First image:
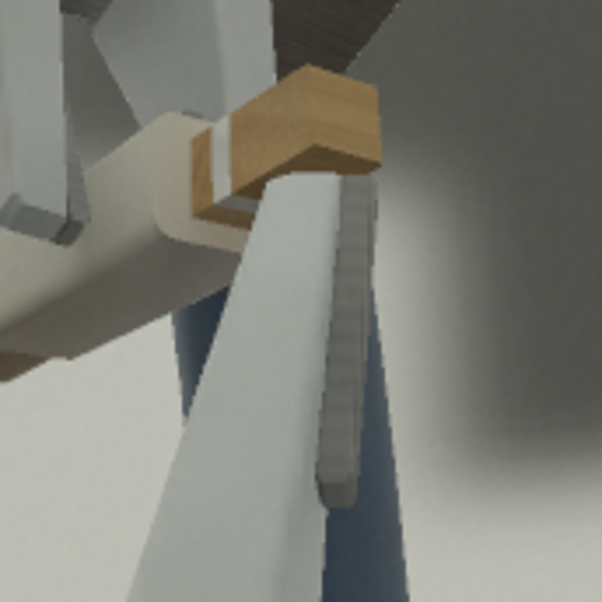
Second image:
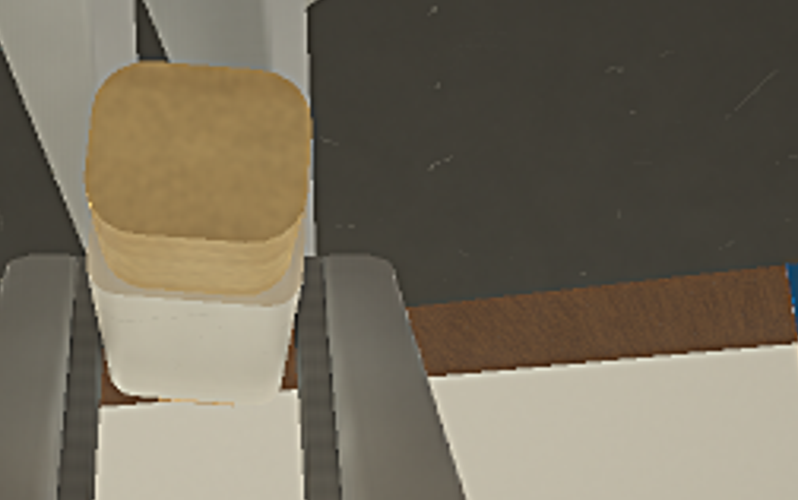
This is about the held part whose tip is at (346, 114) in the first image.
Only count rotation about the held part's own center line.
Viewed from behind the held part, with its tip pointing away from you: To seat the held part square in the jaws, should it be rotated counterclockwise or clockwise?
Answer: Counterclockwise
